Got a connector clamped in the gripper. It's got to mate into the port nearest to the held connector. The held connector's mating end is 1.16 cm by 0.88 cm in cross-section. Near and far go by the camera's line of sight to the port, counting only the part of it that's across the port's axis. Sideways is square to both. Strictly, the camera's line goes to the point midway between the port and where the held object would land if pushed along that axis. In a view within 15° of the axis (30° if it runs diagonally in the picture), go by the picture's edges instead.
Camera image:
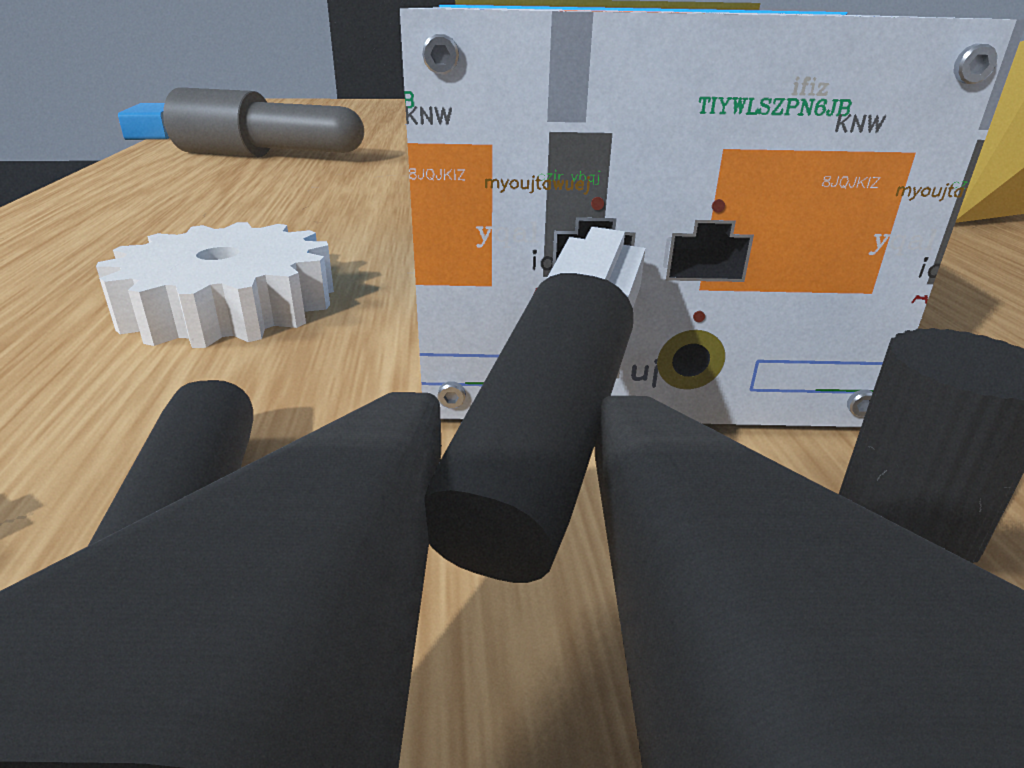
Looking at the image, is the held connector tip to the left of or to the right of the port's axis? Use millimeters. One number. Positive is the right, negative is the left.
1.6
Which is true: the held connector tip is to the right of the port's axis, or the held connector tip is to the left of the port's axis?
Right
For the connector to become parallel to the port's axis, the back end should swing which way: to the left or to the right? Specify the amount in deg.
20° right
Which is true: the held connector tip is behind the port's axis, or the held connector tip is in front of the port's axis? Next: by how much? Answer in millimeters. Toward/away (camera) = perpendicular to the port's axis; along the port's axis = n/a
0.6 mm in front
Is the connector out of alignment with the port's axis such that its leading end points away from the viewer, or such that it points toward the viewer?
Toward
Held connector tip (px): (605, 261)
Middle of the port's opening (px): (593, 255)
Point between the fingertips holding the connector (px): (518, 427)
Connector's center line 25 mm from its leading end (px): (564, 355)
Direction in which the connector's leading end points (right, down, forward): [0.32, -0.61, 0.73]
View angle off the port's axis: 20°
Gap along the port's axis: 5.8 mm
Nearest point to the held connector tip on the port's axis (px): (596, 267)
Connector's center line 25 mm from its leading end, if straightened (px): (629, 330)
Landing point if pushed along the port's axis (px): (601, 249)
